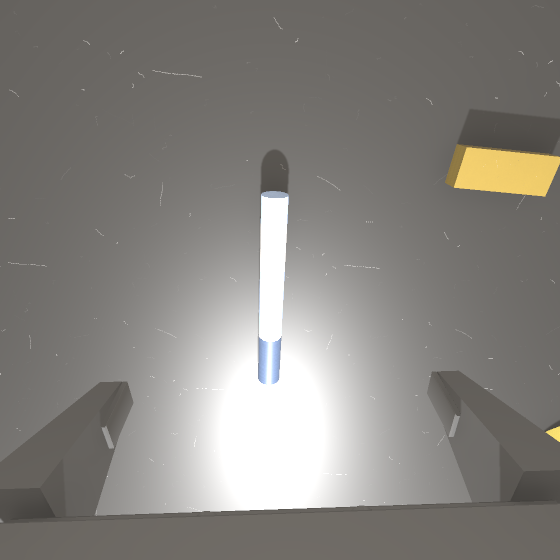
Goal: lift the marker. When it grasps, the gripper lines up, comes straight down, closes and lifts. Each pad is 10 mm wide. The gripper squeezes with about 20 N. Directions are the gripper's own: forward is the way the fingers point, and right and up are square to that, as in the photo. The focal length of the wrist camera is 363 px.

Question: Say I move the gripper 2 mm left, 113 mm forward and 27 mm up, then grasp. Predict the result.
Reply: It's held firmly, and lifts cleanly.

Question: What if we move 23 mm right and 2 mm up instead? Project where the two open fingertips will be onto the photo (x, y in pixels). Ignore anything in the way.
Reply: (194, 386) and (493, 376)

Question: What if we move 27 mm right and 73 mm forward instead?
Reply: (228, 287) and (426, 281)

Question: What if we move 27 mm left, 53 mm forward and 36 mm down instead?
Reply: (129, 369) and (328, 362)

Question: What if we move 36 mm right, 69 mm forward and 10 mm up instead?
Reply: (242, 274) and (450, 267)

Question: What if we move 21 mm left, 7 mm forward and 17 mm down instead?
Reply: (92, 412) and (361, 403)

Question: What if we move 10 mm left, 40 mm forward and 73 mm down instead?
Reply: (167, 435) and (360, 429)

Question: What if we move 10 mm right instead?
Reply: (159, 390) and (457, 381)
